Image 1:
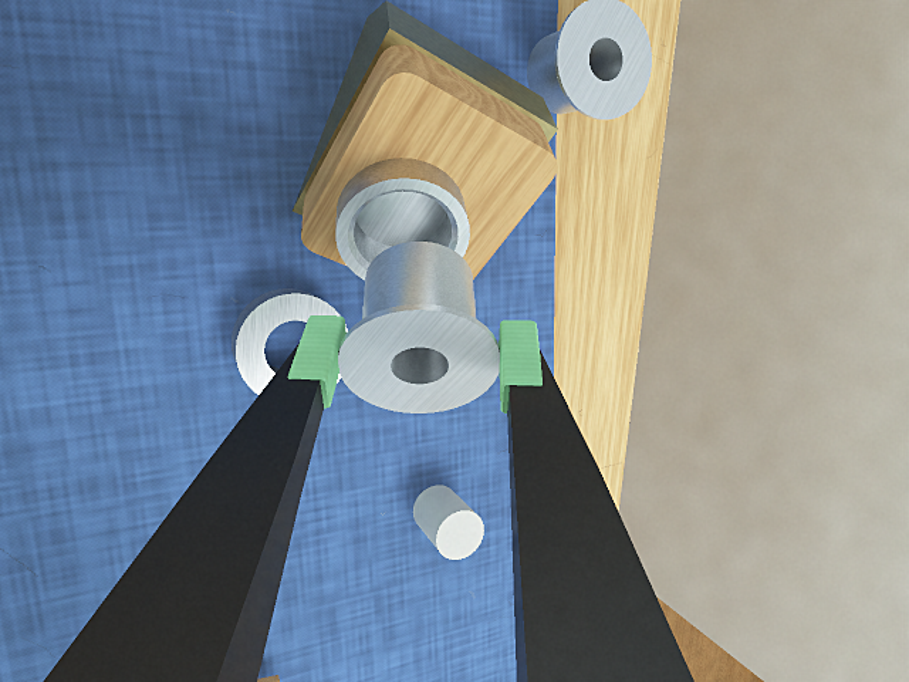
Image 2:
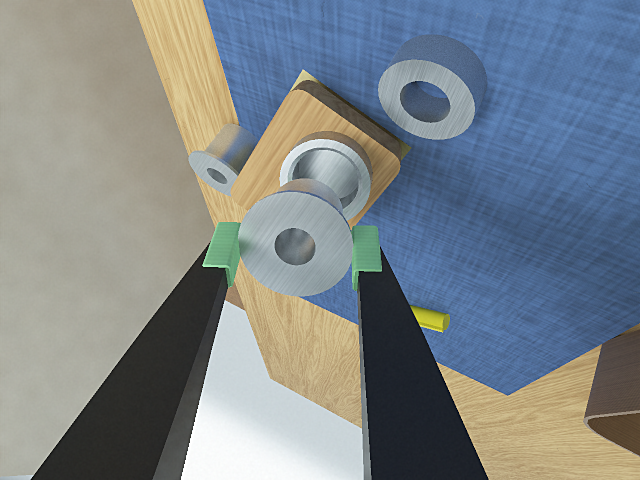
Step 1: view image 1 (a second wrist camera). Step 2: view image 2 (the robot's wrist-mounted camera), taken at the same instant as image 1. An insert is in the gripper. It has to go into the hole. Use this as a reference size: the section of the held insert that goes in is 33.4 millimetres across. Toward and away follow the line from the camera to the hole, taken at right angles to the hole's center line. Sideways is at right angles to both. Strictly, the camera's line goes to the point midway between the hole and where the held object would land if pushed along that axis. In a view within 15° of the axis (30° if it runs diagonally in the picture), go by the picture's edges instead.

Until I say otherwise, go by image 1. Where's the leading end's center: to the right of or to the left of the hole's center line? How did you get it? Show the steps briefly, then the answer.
Leading end at [419, 282], hole at [403, 237]
Gap along the axis ≈ 28.3 mm
Pushed straight in, it lands at [413, 230]
Its miss has a component of 10.4 px to the right
Scale that way ≈ 2.93 px/mm
Offset = 10.4 / 2.93 = 3.5 mm
Answer: right
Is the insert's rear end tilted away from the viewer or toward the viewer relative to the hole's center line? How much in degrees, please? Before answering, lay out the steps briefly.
If it were straight, the insert would be seen about 39° from end-on
It's seen about 44° from end-on
Its rear end leans 44 - 39 = 5° away from the viewer, so its leading end points toward the viewer
Answer: 5° away
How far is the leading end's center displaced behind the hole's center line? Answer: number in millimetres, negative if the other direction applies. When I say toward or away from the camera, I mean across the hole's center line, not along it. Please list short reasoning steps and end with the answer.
Image 1: leading end at [419, 282], hole at [403, 237]
Image 2: leading end at [306, 213], hole at [324, 183]
Let g be the gap along the axis, d the offset away from image 1's camera, and s the offset to the right in image 1
s ≈ 3.5 mm
In image 1 it looks 14.2 mm out along the axis: 0.58 g + 0.82 d - 0.01 s = 14.2
In image 2 it looks 15.5 mm out along the axis: 0.43 g - 0.83 d + 0.35 s = 15.5
Solving: g = 28.2 mm, d = -2.6 mm
Answer: -2.6
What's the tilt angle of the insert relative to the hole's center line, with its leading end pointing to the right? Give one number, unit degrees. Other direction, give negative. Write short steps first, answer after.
Leading end at [419, 282]
30 mm back along its center line: [419, 357]
If it were straight, that would be at [427, 351]
The difference has a component of 8.0 px to the left
At about 3.59 px/mm, that's 8.0 / 3.59 = 2.2 mm
Its rear end leans asin(2.2 / 30) = 4° that way, so its leading end points to the right
Answer: 4
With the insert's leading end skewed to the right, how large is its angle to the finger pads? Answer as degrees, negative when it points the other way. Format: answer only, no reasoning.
-4
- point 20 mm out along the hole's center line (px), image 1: [407, 274]
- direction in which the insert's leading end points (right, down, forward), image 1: [-0.04, -0.75, 0.66]
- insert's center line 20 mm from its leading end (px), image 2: [299, 232]
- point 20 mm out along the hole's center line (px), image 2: [317, 201]
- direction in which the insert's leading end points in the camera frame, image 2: [0.10, -0.44, 0.89]
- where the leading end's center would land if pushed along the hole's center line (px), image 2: [317, 188]
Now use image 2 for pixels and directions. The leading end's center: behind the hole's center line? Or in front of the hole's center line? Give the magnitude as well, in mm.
3.8 mm behind
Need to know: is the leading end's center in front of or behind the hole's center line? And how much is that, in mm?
3.8 mm behind
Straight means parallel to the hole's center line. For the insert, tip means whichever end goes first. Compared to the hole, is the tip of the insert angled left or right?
Left.
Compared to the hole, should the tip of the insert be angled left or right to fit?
Right.
